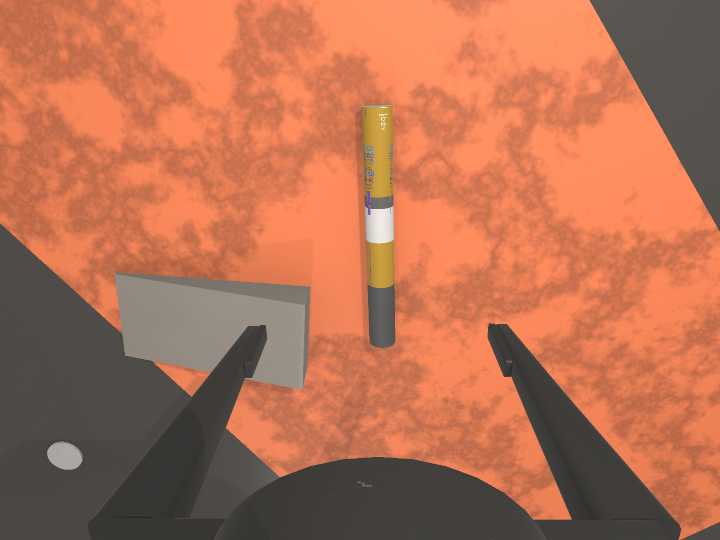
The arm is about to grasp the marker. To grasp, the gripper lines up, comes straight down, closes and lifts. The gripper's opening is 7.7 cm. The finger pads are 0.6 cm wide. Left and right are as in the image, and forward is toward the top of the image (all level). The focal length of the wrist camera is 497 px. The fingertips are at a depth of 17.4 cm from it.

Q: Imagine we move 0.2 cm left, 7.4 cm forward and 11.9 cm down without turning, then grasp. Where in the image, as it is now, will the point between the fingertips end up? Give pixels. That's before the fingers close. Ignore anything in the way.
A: (372, 88)

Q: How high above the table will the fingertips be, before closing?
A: 0.7 cm

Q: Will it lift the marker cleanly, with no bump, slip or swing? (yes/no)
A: no

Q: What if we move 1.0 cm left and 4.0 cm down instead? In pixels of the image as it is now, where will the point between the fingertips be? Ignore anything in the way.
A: (353, 284)

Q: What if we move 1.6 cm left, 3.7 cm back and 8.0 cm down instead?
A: (345, 316)
